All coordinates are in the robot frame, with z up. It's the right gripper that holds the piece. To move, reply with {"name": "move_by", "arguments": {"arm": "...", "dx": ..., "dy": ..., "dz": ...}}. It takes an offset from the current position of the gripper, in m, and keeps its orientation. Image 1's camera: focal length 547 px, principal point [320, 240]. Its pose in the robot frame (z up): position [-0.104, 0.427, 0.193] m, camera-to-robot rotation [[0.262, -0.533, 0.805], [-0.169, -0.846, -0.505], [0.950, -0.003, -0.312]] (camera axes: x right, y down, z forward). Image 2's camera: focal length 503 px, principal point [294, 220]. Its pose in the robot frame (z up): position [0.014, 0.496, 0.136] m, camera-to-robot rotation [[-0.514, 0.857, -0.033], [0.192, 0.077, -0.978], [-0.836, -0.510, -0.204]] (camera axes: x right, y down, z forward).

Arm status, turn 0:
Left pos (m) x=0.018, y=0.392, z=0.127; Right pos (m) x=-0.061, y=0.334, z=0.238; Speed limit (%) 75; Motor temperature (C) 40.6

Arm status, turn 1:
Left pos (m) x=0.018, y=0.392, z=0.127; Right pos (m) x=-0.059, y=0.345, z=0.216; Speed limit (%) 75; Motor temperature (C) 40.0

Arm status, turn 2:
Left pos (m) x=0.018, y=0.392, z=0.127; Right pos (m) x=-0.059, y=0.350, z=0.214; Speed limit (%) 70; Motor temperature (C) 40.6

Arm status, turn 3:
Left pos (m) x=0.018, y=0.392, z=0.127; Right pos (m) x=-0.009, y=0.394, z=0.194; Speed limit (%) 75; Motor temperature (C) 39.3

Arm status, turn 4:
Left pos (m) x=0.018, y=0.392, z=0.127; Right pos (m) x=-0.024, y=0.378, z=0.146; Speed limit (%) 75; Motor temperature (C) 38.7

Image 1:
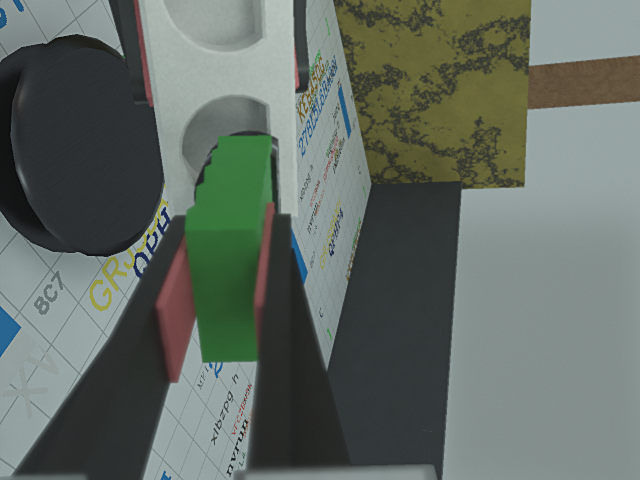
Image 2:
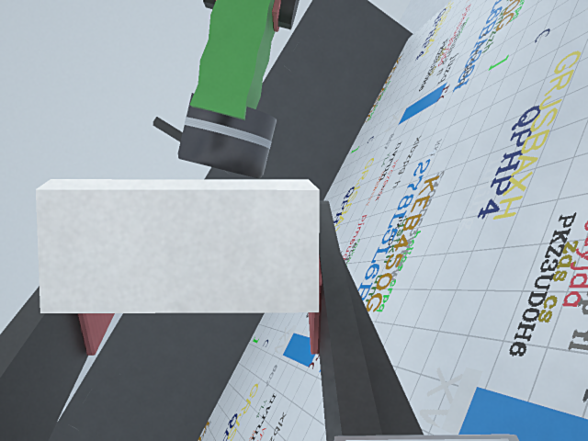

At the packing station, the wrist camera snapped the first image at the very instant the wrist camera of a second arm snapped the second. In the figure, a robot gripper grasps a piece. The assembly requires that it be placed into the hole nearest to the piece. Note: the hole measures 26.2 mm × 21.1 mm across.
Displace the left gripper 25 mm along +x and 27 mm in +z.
{"name": "move_by", "arguments": {"arm": "left", "dx": 0.025, "dy": 0.000, "dz": 0.027}}

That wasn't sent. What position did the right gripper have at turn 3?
x=-0.009, y=0.394, z=0.194

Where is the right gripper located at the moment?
x=-0.024, y=0.378, z=0.146
